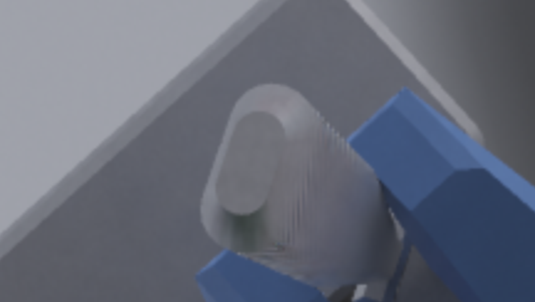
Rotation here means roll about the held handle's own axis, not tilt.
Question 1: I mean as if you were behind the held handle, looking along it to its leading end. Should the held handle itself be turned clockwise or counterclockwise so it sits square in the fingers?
Counterclockwise

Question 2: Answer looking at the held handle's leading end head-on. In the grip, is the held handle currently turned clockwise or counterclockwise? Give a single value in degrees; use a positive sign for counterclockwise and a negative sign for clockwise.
29

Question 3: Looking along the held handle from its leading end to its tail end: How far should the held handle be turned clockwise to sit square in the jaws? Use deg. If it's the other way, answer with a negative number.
29
